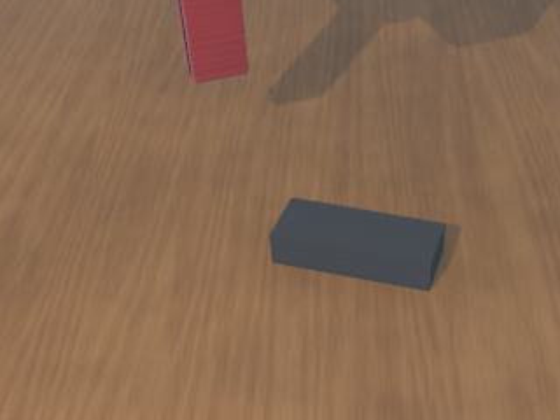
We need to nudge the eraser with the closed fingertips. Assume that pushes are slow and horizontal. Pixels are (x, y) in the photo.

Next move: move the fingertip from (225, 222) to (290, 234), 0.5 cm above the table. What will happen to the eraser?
It slides along with almost no turn.

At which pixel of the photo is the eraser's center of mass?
(358, 243)
